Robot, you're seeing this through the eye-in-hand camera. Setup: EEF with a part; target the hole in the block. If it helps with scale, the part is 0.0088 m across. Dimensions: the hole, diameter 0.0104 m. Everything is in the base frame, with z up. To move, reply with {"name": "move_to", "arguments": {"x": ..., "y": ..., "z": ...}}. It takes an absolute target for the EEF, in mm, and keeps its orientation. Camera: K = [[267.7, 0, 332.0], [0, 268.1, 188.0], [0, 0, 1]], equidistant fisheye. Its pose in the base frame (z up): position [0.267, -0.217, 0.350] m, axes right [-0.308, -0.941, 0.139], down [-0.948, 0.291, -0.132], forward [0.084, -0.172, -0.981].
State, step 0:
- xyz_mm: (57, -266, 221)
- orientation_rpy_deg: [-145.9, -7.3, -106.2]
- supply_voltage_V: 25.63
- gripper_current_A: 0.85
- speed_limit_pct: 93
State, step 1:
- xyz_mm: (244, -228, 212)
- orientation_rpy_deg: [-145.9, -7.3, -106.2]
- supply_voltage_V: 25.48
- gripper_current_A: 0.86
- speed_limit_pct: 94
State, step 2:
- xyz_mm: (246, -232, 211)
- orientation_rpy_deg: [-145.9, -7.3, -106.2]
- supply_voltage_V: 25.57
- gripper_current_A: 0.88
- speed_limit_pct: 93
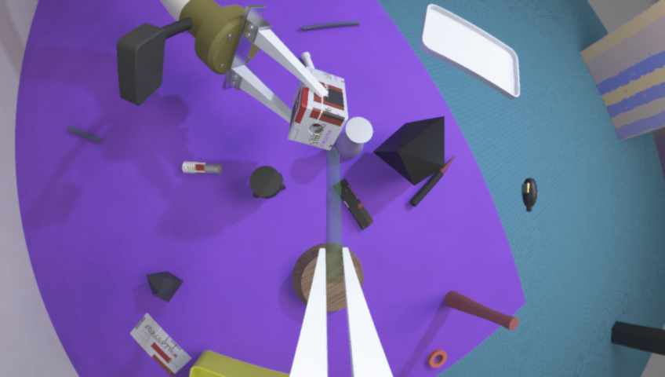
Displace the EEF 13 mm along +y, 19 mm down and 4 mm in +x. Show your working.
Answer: Now at (246, -232, 211)
Move by (4, 13, -19)
x: 246 + 4 = 250
y: -232 + 13 = -219
z: 211 - 19 = 192
=> {"name": "move_to", "arguments": {"x": 250, "y": -219, "z": 192}}
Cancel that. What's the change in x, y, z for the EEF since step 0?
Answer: (189, 34, -10)
